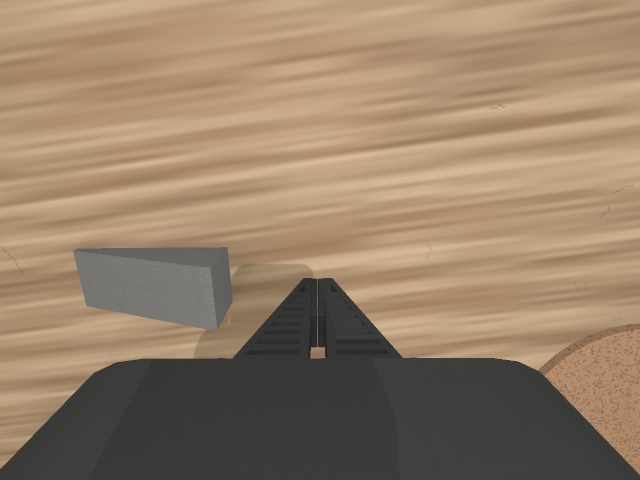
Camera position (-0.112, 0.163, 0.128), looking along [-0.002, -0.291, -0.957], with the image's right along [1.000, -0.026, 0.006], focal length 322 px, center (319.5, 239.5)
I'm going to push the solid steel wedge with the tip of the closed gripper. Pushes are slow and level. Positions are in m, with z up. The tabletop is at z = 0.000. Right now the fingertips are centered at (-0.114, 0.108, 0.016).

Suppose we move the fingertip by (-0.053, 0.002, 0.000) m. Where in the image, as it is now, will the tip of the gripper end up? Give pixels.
(179, 290)

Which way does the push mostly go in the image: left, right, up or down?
left

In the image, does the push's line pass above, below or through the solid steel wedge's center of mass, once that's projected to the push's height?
Through it

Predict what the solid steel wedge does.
It slides along with almost no turn.
